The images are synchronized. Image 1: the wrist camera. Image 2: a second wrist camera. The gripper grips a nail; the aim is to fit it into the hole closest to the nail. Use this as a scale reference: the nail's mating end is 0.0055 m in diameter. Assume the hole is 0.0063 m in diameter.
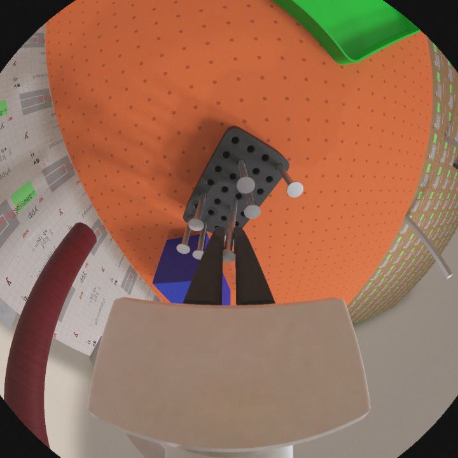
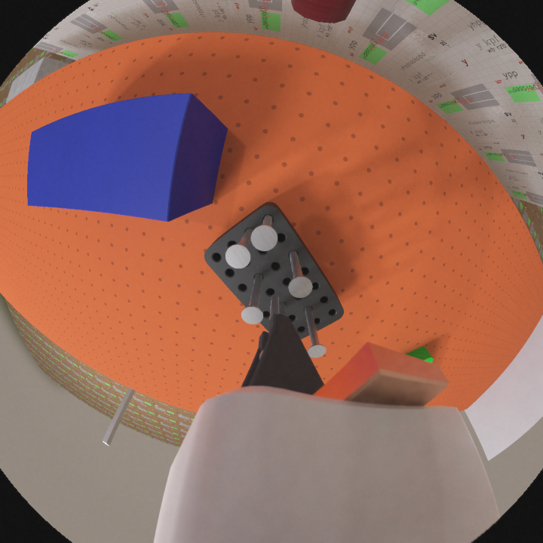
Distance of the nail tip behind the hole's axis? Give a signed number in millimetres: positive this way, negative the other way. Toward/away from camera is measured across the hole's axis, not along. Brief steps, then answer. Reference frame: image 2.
Image 2: tip at (275, 293), hole at (270, 292)
Image 1: tip at (235, 196), hole at (238, 196)
Let g be the gap along the axis, d the offset away from image 2's camera, and s the offset to the right in image 2
s ≈ 3.4 mm
In image 2 it looks 0.5 mm out along the axis: 0.51 g + 0.86 d - 0.02 s = 0.5
In image 1 it looks 0.0 mm out along the axis: 0.49 g - 0.27 d - 0.83 s = 0.0
Solving: g = 4.6 mm, d = -2.1 mm
Final answer: -2.1

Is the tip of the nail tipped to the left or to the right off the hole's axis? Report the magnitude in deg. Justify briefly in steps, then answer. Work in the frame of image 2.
Tip at (275, 293)
30 mm back along its center line: (274, 312)
If it were straight, that would be at (274, 317)
The difference has a component of 0.5 px to the left
At about 1.6 px/mm, that's 0.5 / 1.6 = 0.3 mm
Its tail end leans asin(0.3 / 30) = 1° that way, so its tip points to the right
Final answer: Right, 1 degree

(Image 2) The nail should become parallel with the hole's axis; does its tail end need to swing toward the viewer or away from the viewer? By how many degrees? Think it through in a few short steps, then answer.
Tip at (275, 293)
30 mm back along its center line: (274, 312)
If it were straight, that would be at (274, 317)
The difference has a component of 4.4 px toward the viewer
At about 1.28 px/mm, that's 4.4 / 1.28 = 3.4 mm
Its tail end leans asin(3.4 / 30) = 7° that way, so its tip points away from the viewer
Final answer: Away, 7 degrees
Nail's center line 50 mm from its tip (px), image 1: (230, 233)
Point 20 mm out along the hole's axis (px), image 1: (239, 207)
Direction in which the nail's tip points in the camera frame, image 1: [0.10, -0.70, 0.71]
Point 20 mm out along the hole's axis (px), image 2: (269, 306)
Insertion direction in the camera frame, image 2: [0.02, -0.44, 0.90]
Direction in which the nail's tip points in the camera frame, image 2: [0.03, -0.34, 0.94]
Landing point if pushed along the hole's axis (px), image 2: (275, 290)
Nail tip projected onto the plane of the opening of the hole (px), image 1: (235, 194)

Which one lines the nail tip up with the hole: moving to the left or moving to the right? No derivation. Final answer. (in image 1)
Right

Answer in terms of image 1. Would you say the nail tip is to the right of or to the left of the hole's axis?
Left
